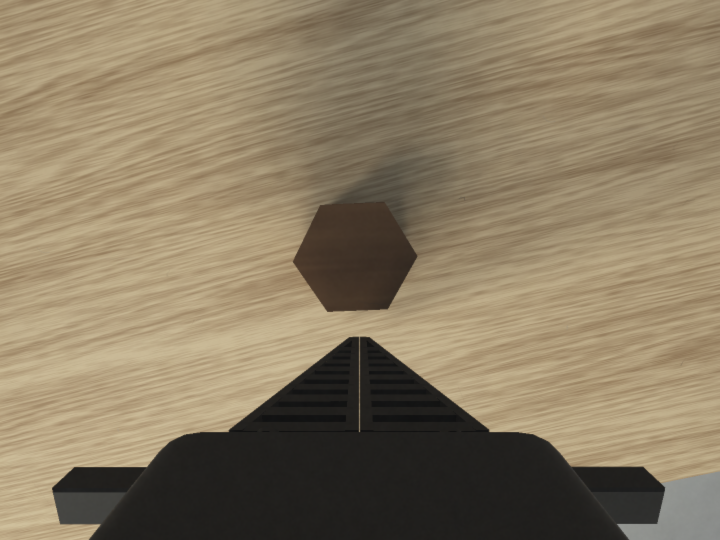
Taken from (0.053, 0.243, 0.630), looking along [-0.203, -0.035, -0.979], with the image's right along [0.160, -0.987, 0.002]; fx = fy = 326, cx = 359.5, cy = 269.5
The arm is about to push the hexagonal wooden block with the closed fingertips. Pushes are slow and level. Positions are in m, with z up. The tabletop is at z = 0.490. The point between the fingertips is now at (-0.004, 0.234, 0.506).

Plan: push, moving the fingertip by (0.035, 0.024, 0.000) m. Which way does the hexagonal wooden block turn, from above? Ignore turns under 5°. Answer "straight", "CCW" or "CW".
CW

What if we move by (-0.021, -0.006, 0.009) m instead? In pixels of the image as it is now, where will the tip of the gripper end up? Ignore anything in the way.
(366, 406)

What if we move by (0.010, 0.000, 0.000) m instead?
(363, 323)
